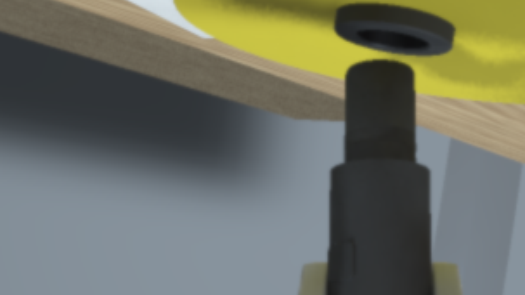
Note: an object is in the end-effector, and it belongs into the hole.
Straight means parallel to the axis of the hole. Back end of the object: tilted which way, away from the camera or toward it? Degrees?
Toward the camera, 11°
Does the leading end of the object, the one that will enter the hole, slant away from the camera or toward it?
away
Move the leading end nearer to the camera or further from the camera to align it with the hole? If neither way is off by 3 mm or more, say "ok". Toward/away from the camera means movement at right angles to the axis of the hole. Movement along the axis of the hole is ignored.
ok
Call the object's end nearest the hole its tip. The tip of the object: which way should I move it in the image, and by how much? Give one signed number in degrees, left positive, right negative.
-9°
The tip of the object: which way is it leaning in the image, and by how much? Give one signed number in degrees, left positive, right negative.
9°
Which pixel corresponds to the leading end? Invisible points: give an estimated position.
(380, 71)
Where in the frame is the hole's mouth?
(392, 40)
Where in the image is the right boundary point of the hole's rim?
(428, 46)
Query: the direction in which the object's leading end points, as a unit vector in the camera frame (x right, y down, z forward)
[0.00, -0.97, 0.26]
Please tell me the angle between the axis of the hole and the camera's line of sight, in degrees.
77°
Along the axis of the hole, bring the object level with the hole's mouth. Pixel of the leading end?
(385, 38)
